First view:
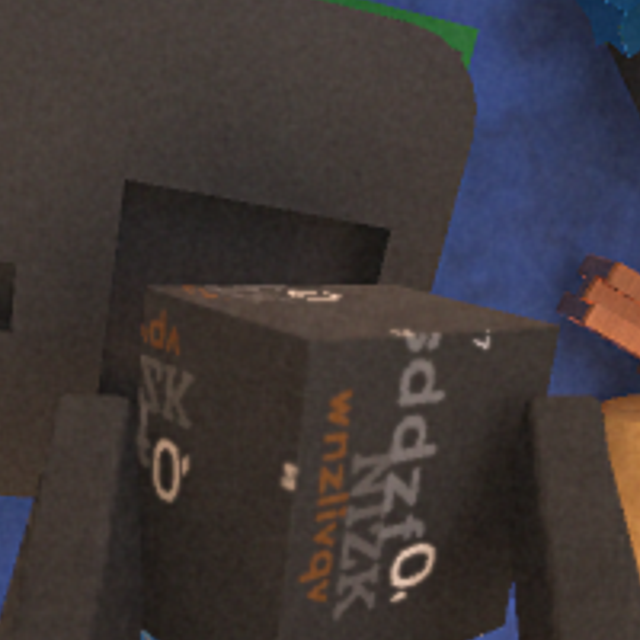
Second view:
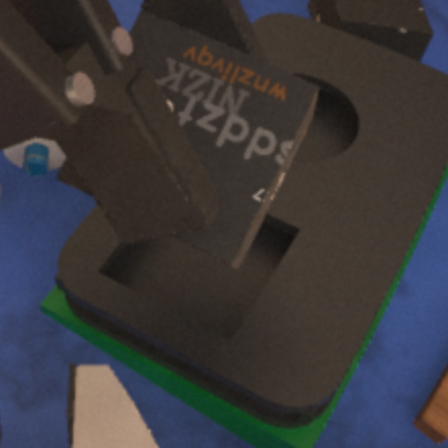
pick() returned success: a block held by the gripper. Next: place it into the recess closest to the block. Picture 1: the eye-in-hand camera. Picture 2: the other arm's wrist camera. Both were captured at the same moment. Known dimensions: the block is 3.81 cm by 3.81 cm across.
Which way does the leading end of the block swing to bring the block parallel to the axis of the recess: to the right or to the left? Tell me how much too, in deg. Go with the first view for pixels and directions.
Right, 32.3°

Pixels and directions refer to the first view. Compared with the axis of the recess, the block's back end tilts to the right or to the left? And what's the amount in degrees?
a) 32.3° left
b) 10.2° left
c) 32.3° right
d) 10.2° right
c

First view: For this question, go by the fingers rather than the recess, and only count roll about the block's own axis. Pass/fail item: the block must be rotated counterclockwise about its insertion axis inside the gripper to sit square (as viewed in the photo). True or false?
True

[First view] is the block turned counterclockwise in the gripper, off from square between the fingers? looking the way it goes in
no

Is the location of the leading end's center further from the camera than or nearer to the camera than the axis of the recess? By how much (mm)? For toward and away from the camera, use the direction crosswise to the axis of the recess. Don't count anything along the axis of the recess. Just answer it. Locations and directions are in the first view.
Further, 0.5 mm
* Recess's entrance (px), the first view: [239, 332]
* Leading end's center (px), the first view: [268, 439]
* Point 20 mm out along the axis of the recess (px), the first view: [253, 382]
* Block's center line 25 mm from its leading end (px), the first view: [418, 507]
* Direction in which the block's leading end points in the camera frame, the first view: [-0.69, -0.29, 0.66]
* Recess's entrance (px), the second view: [201, 249]
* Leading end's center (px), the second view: [199, 156]
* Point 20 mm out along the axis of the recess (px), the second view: [201, 202]
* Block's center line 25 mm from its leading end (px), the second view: [186, 132]
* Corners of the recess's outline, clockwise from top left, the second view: [175, 172], [300, 229], [230, 341], [97, 271]
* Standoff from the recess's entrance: 36.7 mm
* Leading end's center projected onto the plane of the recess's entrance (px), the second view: [199, 249]
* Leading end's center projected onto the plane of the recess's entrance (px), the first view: [240, 335]
